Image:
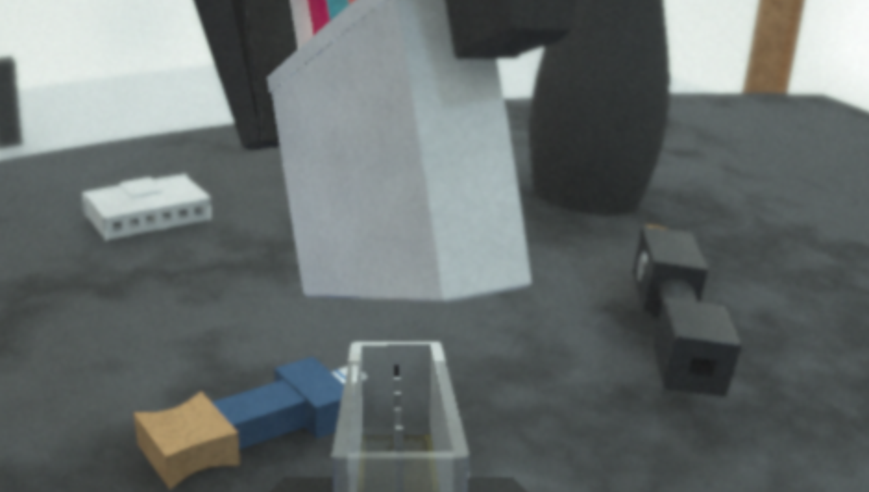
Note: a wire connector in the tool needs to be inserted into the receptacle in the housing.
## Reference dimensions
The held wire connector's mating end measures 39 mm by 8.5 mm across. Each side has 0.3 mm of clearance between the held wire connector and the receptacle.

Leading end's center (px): (397, 292)
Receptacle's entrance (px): (397, 387)
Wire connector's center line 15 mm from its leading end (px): (375, 150)
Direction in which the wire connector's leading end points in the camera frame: [0.15, 0.97, 0.19]
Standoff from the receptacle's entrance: 10.3 mm
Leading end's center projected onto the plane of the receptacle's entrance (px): (397, 387)
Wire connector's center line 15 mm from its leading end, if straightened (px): (397, 147)
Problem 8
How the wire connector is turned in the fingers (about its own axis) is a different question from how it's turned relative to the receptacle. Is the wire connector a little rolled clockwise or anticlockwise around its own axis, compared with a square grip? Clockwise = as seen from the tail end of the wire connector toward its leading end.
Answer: Clockwise
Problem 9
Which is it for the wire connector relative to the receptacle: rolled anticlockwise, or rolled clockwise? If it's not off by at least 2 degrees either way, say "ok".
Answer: Anticlockwise
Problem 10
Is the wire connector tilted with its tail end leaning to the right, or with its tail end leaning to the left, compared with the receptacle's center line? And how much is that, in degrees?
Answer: 9 degrees left
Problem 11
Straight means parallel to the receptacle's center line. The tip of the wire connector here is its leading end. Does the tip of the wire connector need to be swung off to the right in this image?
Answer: No.
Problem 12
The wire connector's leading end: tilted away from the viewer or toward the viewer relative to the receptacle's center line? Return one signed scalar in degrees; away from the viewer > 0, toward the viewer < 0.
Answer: -6
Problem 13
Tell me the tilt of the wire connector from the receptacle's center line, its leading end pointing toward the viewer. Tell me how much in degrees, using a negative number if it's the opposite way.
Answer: 6
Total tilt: 10 degrees
